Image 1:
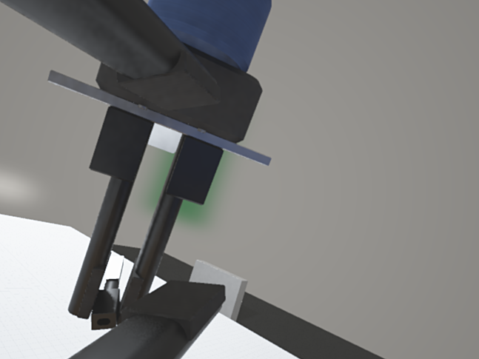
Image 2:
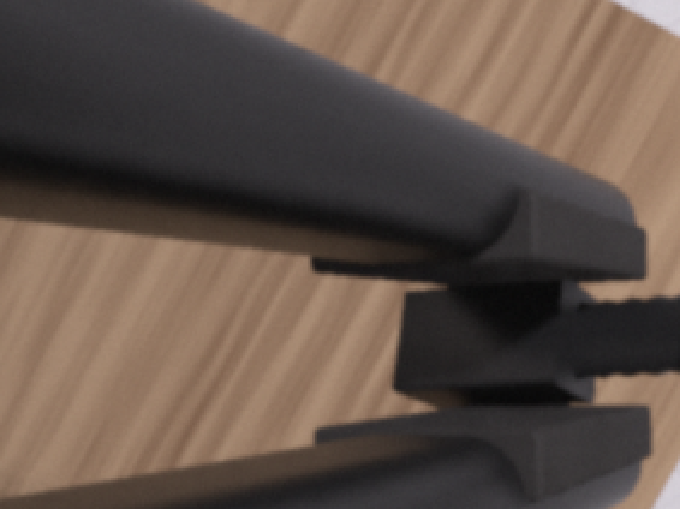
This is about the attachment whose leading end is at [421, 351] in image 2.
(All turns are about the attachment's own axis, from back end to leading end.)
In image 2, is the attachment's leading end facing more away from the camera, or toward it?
away
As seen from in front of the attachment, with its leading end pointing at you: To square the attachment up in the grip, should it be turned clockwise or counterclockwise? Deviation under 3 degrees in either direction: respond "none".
clockwise
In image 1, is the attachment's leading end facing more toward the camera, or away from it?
toward
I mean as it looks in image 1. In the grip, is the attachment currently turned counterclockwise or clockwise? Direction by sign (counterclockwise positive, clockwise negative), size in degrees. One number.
17
